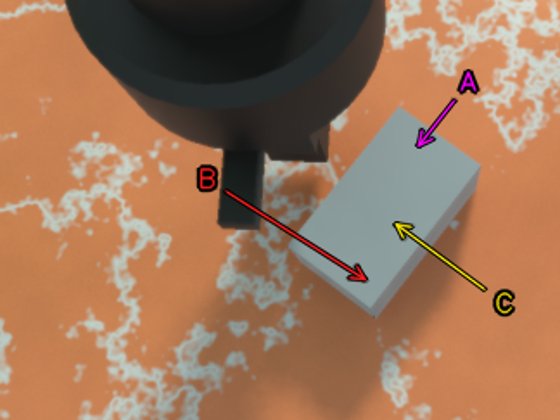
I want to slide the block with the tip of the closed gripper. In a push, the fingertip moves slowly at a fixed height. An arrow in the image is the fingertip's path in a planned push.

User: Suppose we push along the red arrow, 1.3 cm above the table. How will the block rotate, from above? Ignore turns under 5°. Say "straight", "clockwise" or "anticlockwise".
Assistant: anticlockwise
